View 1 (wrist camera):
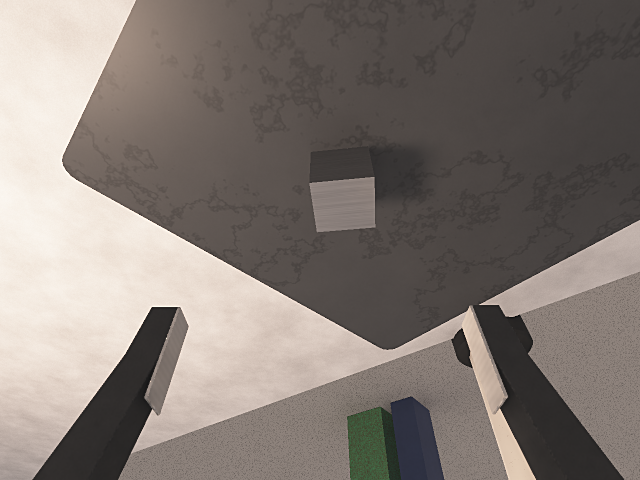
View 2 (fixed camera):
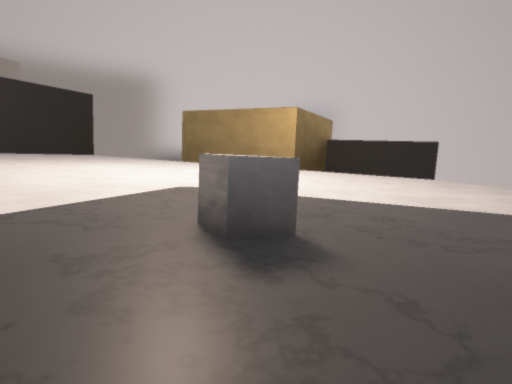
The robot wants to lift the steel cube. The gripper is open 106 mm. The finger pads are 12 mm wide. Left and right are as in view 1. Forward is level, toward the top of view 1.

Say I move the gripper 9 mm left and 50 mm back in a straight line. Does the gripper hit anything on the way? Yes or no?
No
